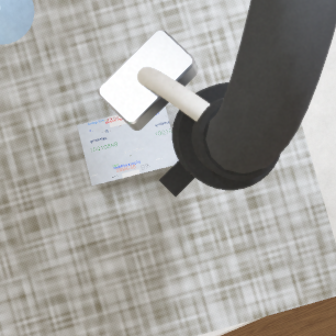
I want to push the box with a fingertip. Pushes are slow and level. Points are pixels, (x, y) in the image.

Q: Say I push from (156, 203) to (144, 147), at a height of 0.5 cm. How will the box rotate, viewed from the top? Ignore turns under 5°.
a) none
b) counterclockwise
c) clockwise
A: b
